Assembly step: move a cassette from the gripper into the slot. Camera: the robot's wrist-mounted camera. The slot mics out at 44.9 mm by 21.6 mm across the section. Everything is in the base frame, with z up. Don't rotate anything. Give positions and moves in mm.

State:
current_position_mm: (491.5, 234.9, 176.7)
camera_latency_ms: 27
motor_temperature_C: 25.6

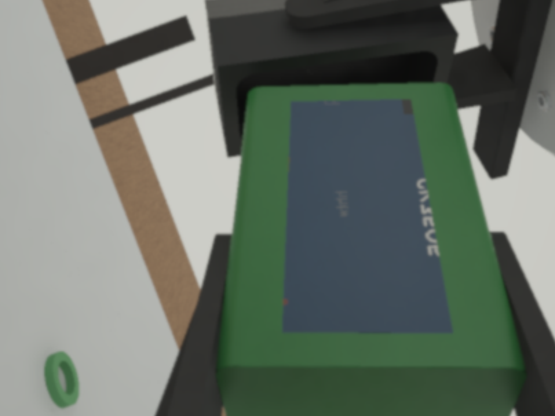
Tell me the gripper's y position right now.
234.9
